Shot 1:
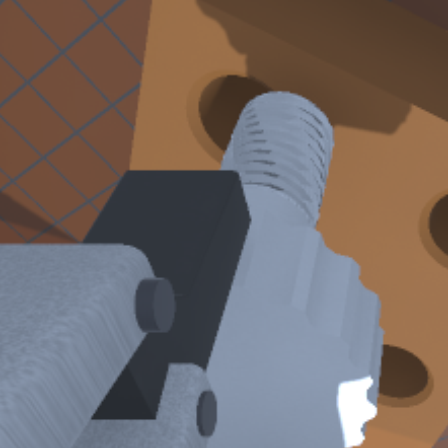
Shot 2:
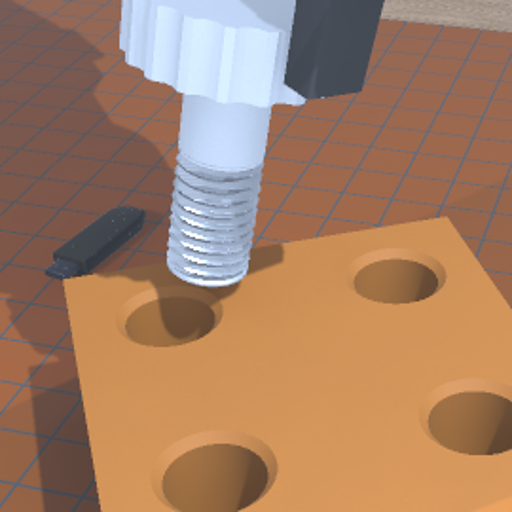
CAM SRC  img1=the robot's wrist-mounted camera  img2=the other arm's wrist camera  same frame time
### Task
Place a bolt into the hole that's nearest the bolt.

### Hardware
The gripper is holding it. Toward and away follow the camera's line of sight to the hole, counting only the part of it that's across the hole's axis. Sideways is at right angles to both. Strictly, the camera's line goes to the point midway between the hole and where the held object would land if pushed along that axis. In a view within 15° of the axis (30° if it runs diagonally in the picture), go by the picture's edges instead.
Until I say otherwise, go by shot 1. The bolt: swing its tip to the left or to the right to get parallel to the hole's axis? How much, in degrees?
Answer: right, 10.8°

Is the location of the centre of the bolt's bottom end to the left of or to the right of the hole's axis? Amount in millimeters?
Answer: right, 8.1 mm

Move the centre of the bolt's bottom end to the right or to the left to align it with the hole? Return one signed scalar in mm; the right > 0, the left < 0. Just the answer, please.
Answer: -8.1

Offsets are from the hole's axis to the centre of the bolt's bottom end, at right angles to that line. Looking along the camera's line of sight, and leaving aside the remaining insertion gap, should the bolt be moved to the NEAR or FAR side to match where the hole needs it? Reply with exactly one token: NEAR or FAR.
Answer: FAR

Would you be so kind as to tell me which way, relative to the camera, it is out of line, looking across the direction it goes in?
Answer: Toward the camera

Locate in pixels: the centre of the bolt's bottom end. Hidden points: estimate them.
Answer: (286, 131)

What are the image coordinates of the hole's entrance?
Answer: (241, 125)

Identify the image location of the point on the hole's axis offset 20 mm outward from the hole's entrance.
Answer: (202, 171)

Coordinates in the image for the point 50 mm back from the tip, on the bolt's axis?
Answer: (238, 303)

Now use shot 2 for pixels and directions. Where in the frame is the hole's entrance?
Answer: (169, 315)

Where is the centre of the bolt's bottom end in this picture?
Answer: (207, 266)

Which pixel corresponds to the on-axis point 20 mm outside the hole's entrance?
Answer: (160, 243)

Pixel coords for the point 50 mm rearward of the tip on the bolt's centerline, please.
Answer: (231, 72)

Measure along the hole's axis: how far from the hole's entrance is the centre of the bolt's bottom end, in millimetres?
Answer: 6.5 mm

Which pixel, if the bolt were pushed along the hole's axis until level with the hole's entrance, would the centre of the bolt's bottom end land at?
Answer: (209, 288)

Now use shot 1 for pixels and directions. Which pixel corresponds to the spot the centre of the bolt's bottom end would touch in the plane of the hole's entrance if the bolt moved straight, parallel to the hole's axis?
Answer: (297, 117)

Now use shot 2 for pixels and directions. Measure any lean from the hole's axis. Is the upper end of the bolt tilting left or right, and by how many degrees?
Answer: Right, 11.1 degrees

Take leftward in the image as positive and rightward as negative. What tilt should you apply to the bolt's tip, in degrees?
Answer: -11.1°
